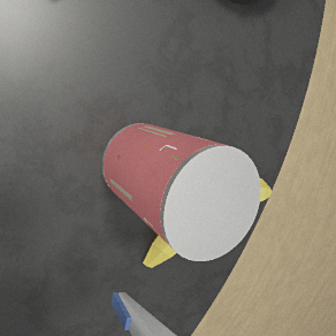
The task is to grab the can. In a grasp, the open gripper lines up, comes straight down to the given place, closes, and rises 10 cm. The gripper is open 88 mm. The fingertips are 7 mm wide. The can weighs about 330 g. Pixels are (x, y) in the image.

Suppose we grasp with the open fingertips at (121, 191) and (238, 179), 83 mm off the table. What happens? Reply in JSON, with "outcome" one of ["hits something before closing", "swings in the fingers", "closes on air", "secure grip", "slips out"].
{"outcome": "secure grip"}
